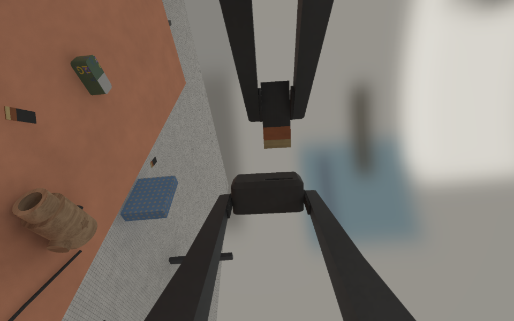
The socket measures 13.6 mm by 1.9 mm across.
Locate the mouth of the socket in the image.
[278, 178]
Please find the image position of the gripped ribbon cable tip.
[277, 147]
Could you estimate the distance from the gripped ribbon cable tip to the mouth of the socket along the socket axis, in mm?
15.6 mm
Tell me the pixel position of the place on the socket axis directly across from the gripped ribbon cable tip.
[277, 147]
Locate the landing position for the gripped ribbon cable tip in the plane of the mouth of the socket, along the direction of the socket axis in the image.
[278, 178]
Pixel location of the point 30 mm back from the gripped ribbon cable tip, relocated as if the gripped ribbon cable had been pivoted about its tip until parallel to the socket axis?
[274, 81]
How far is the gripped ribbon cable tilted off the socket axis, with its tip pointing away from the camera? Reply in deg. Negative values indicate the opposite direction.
0
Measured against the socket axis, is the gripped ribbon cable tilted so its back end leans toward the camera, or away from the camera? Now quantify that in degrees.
0°
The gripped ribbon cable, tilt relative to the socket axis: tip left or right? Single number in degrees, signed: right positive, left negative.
0
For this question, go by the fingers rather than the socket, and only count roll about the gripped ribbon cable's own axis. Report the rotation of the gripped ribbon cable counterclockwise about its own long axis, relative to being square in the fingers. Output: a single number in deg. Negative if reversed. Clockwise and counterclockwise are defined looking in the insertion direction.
0
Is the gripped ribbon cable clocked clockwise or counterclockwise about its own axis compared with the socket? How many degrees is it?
0°
